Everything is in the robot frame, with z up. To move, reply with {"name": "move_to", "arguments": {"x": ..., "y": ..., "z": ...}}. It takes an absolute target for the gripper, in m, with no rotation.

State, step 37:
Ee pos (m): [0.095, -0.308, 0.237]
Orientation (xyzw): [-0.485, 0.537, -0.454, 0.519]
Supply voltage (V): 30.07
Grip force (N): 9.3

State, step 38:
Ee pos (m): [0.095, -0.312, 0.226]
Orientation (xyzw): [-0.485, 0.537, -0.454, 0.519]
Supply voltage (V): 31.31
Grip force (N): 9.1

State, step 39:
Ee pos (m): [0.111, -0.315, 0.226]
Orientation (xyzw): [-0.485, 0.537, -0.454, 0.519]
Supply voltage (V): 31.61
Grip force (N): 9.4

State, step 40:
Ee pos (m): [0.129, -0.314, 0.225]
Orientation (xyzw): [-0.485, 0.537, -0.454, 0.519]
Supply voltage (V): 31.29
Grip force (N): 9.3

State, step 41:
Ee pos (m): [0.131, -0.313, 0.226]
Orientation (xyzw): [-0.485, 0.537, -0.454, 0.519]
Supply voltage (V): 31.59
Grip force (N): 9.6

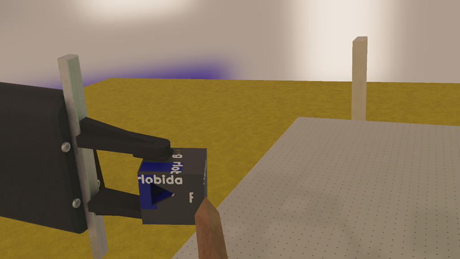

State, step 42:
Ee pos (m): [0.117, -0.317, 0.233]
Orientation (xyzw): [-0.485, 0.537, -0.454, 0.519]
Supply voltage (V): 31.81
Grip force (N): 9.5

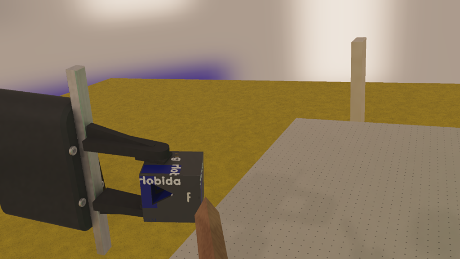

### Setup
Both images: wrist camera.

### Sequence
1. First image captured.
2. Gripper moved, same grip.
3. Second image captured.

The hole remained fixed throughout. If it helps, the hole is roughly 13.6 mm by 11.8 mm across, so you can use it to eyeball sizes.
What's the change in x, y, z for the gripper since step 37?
[0.022, -0.009, -0.004]
